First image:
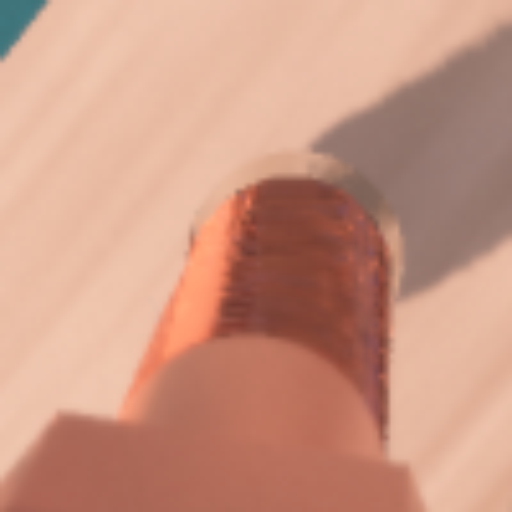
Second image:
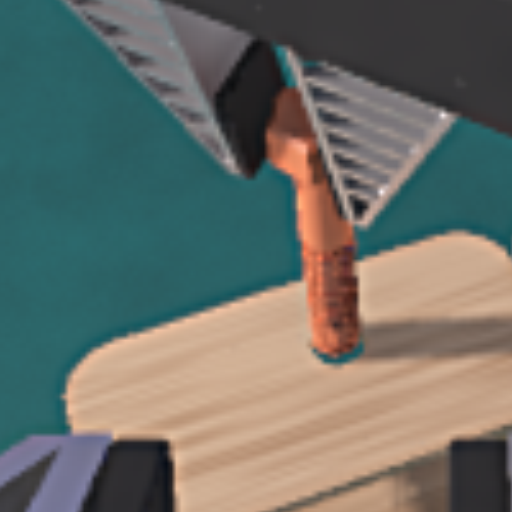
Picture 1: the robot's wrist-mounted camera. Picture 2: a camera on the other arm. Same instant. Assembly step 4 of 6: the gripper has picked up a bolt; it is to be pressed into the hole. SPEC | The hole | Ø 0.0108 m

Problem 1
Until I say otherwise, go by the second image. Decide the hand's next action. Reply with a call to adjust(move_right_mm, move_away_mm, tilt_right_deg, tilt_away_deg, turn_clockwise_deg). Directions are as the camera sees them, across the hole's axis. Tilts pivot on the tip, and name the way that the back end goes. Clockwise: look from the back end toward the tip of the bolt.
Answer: adjust(0.2, 0.1, 0, 0, 0)
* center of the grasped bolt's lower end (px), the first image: (292, 271)
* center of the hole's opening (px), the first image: (295, 257)
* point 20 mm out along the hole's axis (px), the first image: (273, 354)
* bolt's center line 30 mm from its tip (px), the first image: (253, 441)
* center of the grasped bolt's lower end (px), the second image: (336, 336)
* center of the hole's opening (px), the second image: (337, 342)
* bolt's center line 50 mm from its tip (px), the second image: (322, 170)
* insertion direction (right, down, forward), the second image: [-0.01, 0.64, 0.77]
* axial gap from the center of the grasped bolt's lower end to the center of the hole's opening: 2.4 mm
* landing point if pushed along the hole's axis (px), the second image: (337, 343)
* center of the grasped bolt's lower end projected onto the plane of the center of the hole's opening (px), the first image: (294, 261)
